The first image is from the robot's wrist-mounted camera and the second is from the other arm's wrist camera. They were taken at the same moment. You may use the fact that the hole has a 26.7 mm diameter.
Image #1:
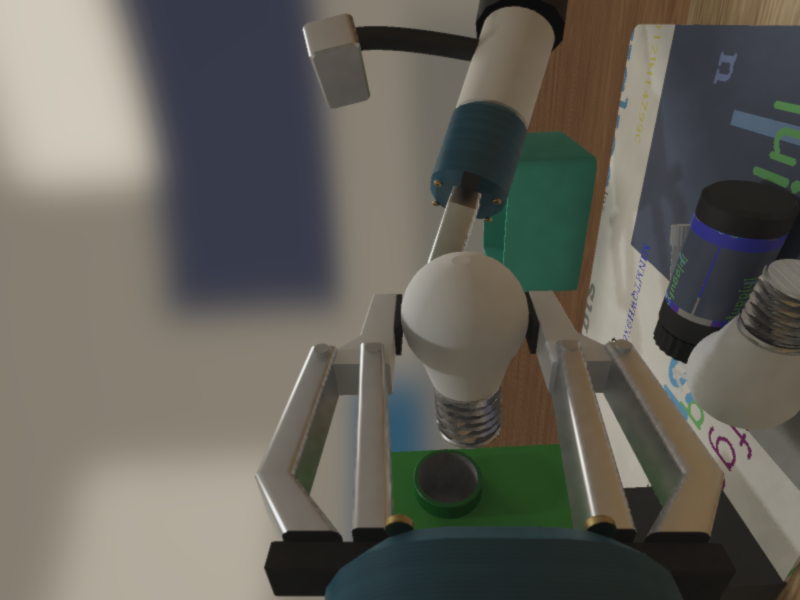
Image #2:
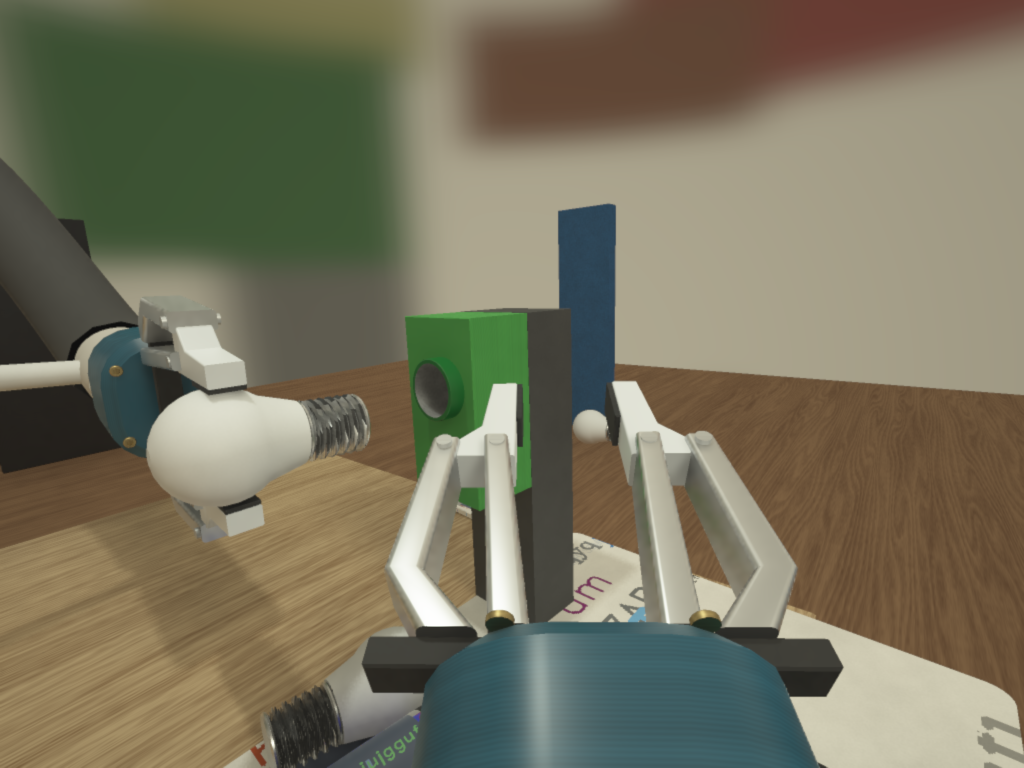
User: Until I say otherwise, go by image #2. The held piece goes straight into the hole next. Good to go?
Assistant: No. Swing the held piece's tail end 3° toward the bottom of the picture, pivoting on its leading end. Move the held piece 6.5 mm toward the top of the picture and 6.6 mm to the near side. Then guide it straight in.
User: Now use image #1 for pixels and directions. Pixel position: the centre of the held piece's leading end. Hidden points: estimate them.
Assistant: [469, 424]
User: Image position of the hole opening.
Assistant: [447, 476]
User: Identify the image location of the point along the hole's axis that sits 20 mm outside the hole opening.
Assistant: [447, 446]
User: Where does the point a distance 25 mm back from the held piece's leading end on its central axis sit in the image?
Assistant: [466, 378]
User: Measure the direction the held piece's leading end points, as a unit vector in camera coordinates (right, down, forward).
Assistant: [0.10, 0.84, 0.53]
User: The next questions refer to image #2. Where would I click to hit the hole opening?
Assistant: [430, 390]
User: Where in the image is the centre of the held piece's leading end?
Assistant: [356, 422]
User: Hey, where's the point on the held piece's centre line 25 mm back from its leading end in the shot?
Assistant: [299, 432]
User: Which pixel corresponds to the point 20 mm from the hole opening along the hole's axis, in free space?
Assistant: [395, 398]
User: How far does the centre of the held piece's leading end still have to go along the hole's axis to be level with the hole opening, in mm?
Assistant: 37.6 mm
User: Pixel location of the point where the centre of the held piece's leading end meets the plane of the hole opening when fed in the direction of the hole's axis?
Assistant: [426, 405]
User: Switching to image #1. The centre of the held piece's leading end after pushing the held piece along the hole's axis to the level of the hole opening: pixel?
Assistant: [467, 484]
